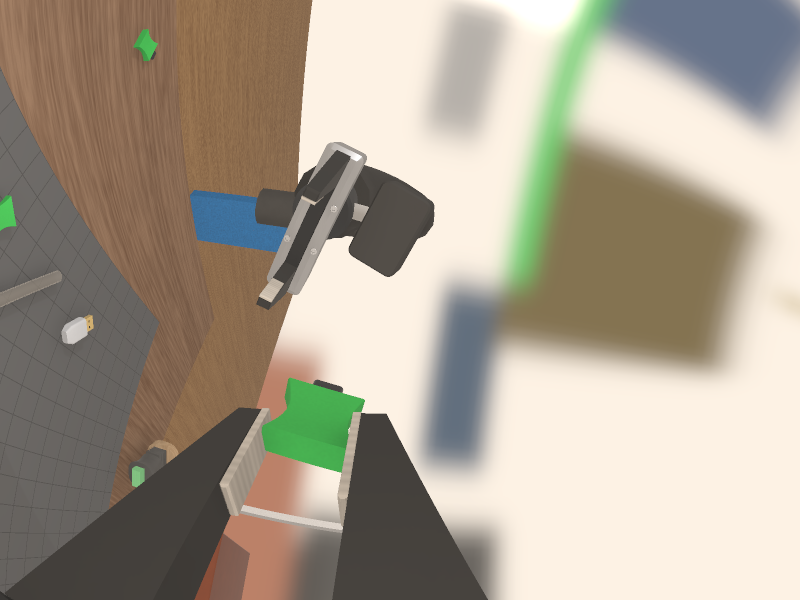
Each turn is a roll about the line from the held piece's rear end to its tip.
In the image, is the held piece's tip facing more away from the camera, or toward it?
Away
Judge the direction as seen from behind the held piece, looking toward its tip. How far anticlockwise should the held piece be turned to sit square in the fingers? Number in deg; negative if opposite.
17
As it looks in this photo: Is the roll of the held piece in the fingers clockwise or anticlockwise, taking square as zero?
Clockwise
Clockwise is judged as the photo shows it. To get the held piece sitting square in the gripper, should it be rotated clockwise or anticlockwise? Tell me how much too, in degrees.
Anticlockwise, 17°
